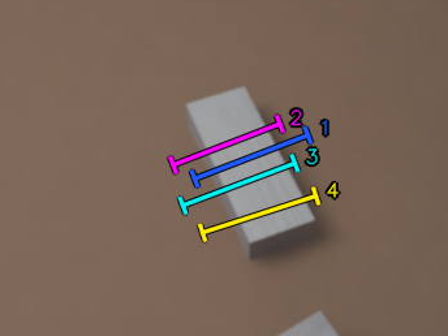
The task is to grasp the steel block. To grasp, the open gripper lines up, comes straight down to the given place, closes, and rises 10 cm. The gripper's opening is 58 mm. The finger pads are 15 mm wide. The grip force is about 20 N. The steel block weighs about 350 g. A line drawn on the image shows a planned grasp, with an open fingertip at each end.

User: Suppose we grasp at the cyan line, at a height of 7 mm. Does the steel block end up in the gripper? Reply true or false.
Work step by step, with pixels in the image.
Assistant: Open fingertips: (182, 205) and (294, 163)
Way in: clear.
The fingers overlap it by 10 mm from their tips.
Width at the pads: 30 mm
Once gripped, the pads press on it head-on.
Weight: about 350 g
Center of mass: (246, 169), 5 mm horizontally from the middle of where it's gripped
The pads can hold that.
Answer: true
